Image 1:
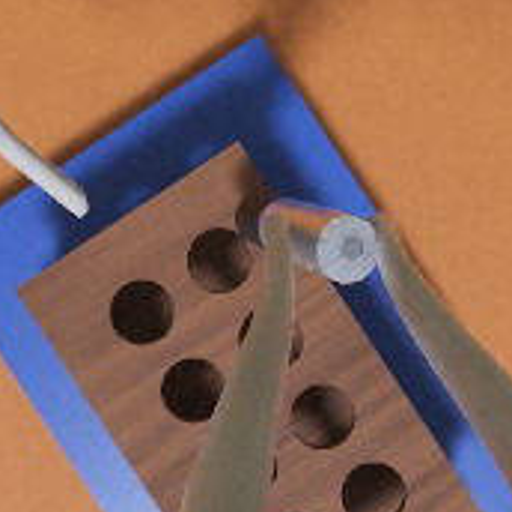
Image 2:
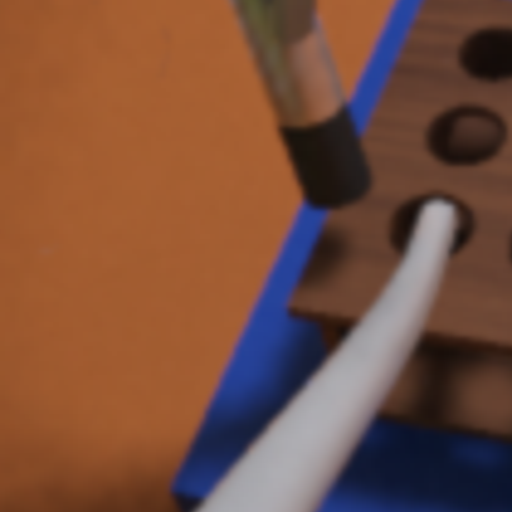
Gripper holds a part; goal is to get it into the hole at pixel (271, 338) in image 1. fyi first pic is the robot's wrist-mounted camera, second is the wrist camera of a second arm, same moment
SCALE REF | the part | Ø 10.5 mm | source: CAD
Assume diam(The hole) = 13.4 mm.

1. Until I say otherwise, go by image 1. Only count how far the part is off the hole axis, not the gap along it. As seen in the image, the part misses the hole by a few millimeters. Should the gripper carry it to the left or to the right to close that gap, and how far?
To the right, 2.6 mm
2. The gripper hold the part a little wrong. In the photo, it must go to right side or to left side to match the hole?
Right side
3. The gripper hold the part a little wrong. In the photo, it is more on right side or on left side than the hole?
Left side
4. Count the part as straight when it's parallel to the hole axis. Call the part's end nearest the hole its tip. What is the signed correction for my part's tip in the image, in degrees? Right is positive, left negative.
17°
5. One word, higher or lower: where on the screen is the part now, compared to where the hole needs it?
higher
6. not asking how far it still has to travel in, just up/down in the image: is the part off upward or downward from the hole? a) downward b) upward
b
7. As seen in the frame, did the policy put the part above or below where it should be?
Above
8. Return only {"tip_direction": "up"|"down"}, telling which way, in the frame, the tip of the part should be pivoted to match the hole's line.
{"tip_direction": "down"}
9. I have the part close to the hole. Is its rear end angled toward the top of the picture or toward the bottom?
Bottom
